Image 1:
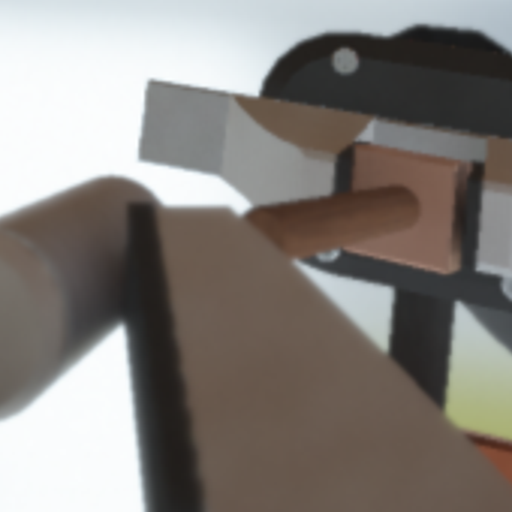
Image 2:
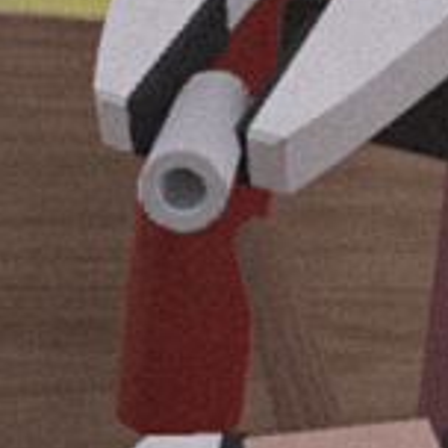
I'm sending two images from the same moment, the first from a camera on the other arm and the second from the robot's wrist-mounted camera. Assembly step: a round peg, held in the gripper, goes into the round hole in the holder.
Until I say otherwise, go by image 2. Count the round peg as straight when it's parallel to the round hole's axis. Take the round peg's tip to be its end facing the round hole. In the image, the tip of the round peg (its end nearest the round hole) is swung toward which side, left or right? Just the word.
left
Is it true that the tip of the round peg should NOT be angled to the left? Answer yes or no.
yes
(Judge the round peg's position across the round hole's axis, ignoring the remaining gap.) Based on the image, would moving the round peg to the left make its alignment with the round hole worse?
No
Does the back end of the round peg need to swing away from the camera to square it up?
Yes
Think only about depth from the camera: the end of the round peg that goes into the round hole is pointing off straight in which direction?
Away from the camera
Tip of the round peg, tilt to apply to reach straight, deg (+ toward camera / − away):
5°
